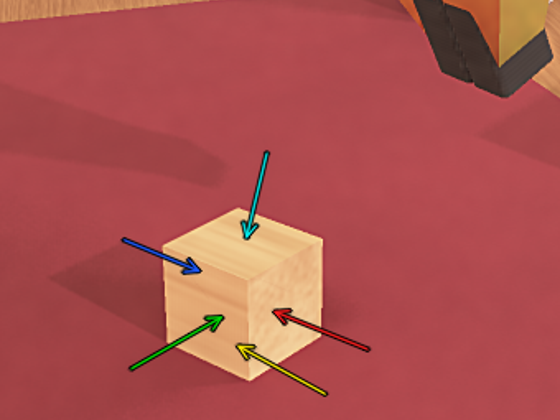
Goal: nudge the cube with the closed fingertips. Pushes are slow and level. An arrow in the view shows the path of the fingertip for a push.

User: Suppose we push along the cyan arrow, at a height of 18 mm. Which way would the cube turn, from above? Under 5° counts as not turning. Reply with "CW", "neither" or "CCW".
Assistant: CCW
